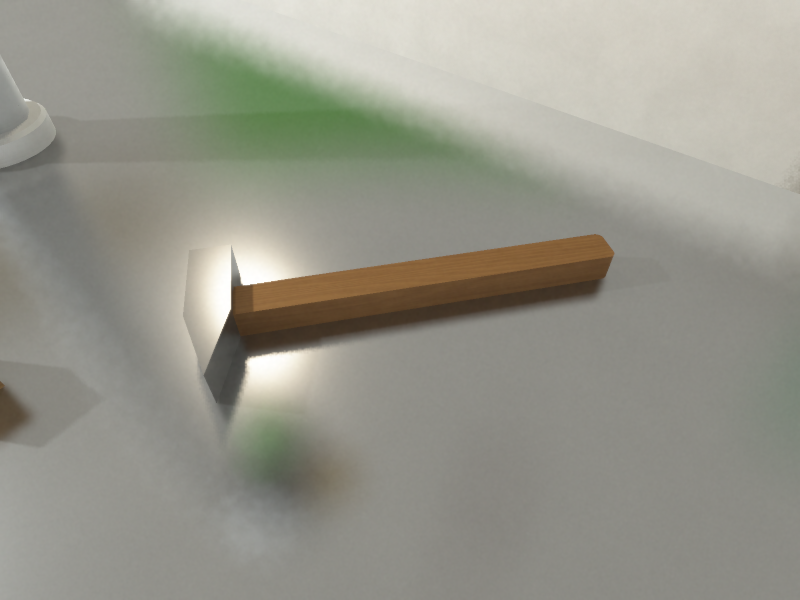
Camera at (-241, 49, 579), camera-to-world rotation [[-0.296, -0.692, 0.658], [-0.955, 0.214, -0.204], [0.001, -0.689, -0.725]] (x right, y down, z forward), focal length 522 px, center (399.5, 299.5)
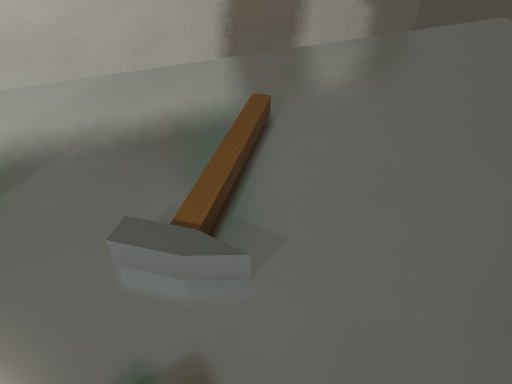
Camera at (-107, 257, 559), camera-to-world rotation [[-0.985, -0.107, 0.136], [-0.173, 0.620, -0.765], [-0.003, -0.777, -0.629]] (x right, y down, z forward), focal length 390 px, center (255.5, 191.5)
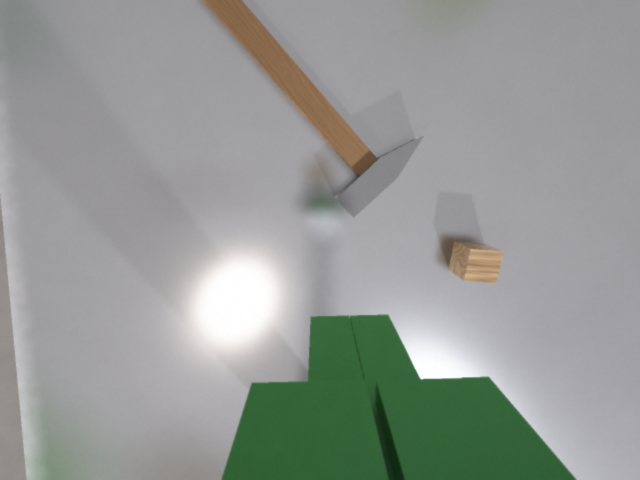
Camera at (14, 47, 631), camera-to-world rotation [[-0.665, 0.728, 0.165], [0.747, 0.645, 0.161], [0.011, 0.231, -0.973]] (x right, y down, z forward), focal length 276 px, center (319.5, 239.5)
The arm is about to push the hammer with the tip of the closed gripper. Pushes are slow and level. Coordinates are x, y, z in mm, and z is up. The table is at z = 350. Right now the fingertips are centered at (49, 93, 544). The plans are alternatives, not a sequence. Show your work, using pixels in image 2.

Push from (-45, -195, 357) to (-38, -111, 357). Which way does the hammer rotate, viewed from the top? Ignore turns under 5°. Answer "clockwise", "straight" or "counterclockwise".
Center of mass: (181, 233)
Path: (270, 86) to (252, 118)
Looking along the push, its line passes 1 mm left of the center of mass.
That leaves almost no lever to turn it.
Answer: straight

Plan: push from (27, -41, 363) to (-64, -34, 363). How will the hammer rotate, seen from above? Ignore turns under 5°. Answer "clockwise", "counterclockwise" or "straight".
Center of mass: (181, 233)
Path: (172, 142) to (265, 155)
Looking along the push, its line passes 110 mm left of the center of mass.
Pushing on the left turns it clockwise.
Answer: clockwise

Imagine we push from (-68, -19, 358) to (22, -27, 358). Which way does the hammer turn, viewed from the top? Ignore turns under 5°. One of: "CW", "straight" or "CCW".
Center of mass: (181, 233)
Path: (267, 169) to (172, 154)
Looking along the push, its line passes 96 mm right of the center of mass.
Pushing on the right turns it counterclockwise.
Answer: CCW

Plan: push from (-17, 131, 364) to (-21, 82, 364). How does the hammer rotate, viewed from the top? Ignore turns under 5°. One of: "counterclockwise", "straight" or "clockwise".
Center of mass: (181, 233)
Path: (144, 298) to (178, 240)
Looking along the push, its line passes 2 mm right of the center of mass.
That leaves almost no lever to turn it.
Answer: straight

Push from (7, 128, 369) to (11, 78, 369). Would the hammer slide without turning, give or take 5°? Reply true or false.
Center of mass: (181, 233)
Path: (106, 283) to (135, 225)
Looking along the push, its line passes 31 mm left of the center of mass.
Pushing on the left turns it clockwise.
Answer: false
